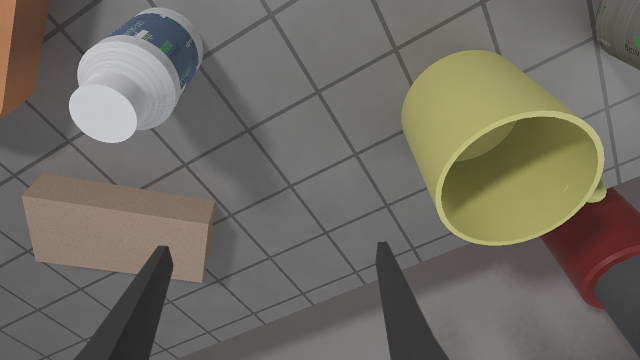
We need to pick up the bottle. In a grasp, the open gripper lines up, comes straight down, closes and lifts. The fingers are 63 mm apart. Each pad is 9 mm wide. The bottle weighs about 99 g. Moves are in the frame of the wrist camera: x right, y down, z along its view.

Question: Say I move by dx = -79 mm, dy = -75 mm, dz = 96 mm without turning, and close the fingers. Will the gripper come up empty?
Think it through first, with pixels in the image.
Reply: Open fingertips: [89, 83] and [207, 82]
Their height above the table: 50 mm
Way in: clear.
The fingers overlap it by 49 mm from their tips.
Width at the pads: 45 mm
Once gripped, the pads press on it head-on.
Weight: about 99 g
Center of mass: [144, 69], 5 mm horizontally from the middle of where it's gripped
The pads can hold that.
Answer: No.

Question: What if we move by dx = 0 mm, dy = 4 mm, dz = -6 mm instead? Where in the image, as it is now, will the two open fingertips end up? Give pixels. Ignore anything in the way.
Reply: [163, 272] and [379, 267]

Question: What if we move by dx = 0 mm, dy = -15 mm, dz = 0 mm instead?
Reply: [170, 206] and [376, 203]
